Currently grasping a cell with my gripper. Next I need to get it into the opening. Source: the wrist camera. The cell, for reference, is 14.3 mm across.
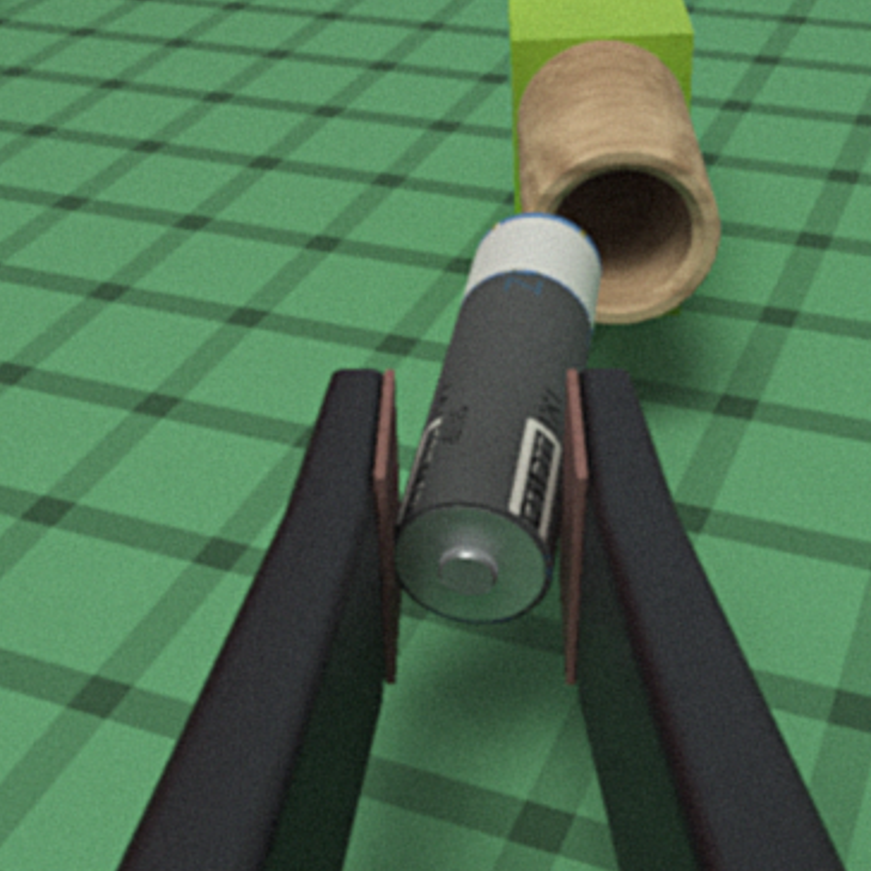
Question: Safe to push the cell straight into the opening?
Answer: Not yet. Tilt the cell's back end 9° right, pivoting on its tip. Move the cell 9.9 mm right and 2.6 mm away from the camera. Then slide it straight in.

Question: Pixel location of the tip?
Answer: (538, 268)

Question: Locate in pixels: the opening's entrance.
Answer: (621, 240)

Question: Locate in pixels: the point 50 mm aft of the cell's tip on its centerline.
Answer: (469, 566)

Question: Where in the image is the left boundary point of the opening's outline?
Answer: (550, 250)

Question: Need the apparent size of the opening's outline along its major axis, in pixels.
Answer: 146 px

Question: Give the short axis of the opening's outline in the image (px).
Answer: 128 px

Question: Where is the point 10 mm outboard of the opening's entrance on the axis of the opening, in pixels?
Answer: (628, 282)

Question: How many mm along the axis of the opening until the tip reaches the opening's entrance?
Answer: 8.8 mm

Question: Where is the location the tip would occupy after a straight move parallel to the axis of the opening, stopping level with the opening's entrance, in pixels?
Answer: (535, 232)
